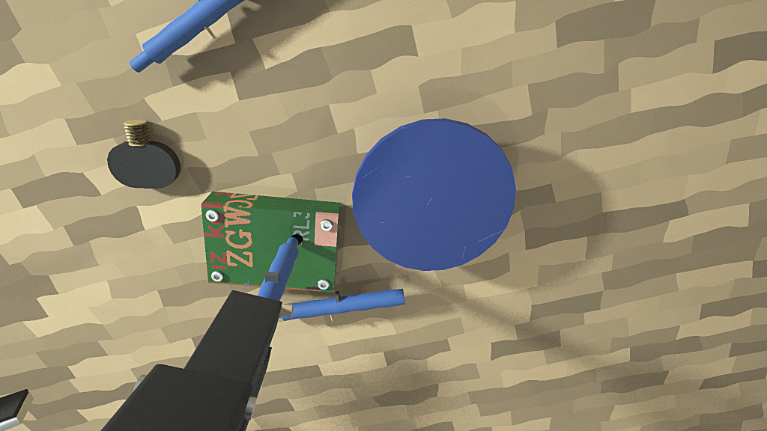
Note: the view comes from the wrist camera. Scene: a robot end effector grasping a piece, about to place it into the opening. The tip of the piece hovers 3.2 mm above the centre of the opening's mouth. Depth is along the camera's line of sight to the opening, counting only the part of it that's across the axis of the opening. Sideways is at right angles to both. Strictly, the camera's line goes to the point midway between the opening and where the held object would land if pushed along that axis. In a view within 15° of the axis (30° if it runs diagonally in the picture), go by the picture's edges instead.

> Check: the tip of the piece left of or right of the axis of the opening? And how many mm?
Left, 2 mm
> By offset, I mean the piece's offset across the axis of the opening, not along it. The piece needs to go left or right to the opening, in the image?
Right
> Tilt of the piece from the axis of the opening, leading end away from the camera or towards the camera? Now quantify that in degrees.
Away, 2°
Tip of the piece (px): [292, 241]
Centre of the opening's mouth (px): [297, 239]
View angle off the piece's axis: 30°
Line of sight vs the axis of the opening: 31°
